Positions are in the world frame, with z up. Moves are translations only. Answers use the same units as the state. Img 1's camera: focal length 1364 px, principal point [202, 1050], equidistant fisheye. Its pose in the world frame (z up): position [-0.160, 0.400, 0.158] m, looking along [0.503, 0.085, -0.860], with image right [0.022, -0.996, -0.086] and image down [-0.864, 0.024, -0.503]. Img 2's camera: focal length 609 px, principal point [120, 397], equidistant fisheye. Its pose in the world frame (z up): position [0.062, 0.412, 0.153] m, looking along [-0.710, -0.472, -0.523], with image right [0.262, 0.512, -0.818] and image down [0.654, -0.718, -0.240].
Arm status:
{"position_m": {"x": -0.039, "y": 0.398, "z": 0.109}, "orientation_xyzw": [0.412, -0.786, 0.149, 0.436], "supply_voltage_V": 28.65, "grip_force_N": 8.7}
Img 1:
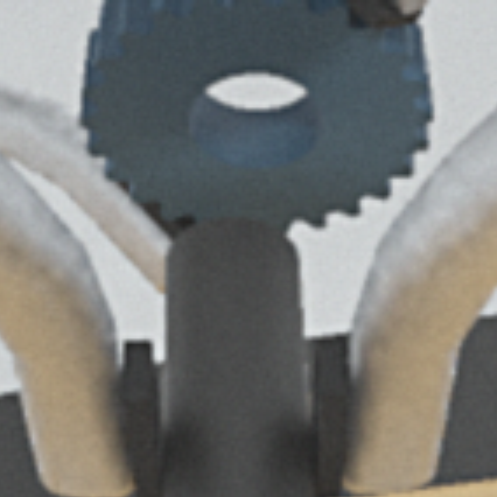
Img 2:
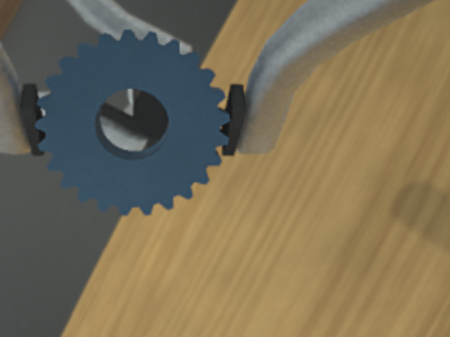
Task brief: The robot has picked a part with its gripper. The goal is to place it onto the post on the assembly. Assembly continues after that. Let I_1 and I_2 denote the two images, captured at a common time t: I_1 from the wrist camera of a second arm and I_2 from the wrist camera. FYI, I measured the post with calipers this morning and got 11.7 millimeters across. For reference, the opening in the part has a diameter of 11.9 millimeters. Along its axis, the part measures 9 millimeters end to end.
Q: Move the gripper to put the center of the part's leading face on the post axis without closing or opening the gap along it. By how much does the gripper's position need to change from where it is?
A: {"x": 0.002, "y": 0.003, "z": -0.005}
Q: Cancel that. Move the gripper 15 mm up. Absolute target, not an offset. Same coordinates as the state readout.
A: {"x": -0.039, "y": 0.398, "z": 0.124}
